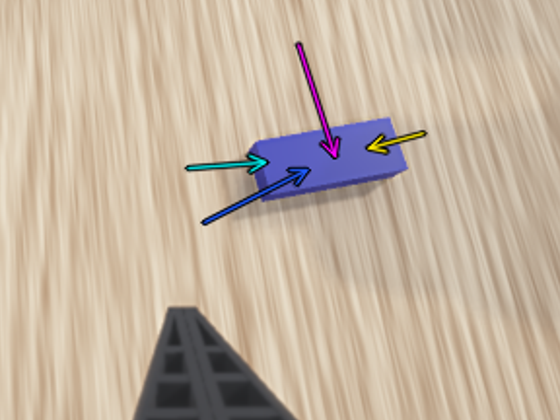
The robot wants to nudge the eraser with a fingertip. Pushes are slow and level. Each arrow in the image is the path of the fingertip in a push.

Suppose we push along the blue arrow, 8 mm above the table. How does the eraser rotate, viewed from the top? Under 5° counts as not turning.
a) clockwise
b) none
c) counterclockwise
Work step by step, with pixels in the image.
The push goes from (204, 222) to (306, 170).
In the image, it goes mostly right.
The center of mass is at (325, 159).
The push's line passes through the center of mass.
Pushing right, through the center of mass, slides it with almost no turn.
Answer: b
